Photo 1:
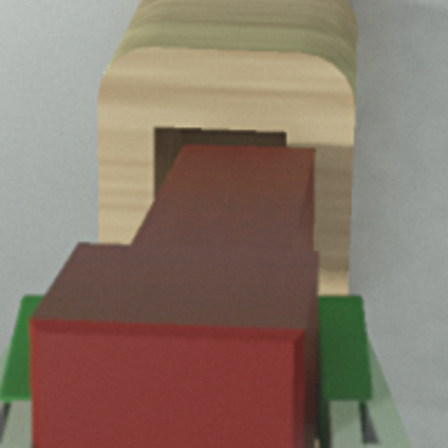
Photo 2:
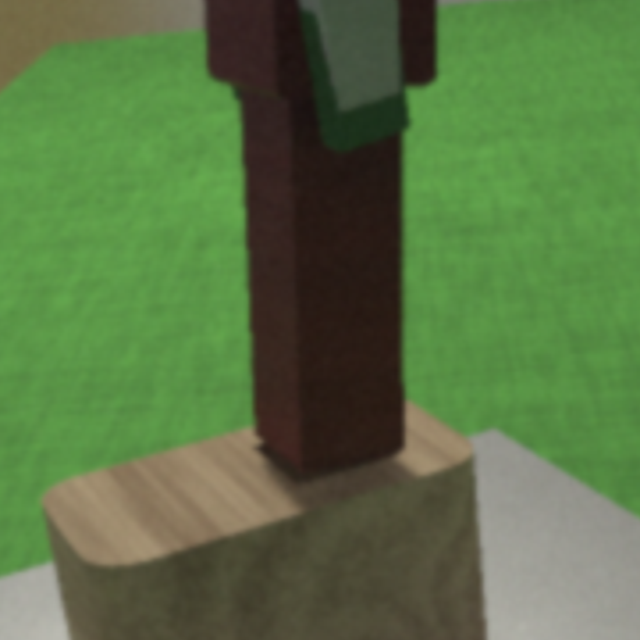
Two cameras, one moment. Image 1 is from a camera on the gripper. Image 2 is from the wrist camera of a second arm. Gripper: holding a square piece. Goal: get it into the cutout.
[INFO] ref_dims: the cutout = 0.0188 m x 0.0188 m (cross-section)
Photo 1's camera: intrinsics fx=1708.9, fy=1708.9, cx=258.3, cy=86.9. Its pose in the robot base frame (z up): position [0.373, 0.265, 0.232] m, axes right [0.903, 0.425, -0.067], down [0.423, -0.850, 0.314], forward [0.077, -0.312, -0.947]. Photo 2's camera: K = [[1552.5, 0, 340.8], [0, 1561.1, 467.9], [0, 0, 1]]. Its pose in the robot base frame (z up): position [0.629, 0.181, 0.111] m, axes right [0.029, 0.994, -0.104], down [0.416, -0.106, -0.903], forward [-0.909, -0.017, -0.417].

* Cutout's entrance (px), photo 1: (219, 191)
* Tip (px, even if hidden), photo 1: (249, 207)
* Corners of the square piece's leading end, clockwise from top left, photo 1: (190, 148), (309, 152), (308, 266), (190, 262)
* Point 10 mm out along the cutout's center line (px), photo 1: (212, 218)
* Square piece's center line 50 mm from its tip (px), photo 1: (207, 332)
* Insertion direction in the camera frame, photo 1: [0.07, -0.31, 0.95]
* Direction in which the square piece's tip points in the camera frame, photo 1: [0.09, -0.21, 0.97]
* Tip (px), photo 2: (328, 446)
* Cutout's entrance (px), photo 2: (325, 450)
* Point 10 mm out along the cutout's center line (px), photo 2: (318, 394)
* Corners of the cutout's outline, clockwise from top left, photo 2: (251, 446), (350, 418), (401, 454), (296, 485)
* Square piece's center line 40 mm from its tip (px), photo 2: (322, 201)
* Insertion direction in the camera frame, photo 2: [0.10, 0.90, 0.42]
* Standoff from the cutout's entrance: 2.7 mm
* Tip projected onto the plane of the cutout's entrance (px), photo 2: (330, 461)
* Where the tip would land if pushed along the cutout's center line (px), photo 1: (250, 200)

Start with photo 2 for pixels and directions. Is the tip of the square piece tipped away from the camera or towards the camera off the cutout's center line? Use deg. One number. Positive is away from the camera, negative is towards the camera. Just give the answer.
-4

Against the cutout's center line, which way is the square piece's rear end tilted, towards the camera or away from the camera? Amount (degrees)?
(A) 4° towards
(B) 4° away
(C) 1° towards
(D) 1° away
B

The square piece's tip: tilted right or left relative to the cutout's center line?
Left

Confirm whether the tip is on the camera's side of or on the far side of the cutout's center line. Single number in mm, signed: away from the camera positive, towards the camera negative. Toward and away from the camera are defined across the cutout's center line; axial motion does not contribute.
-4.7
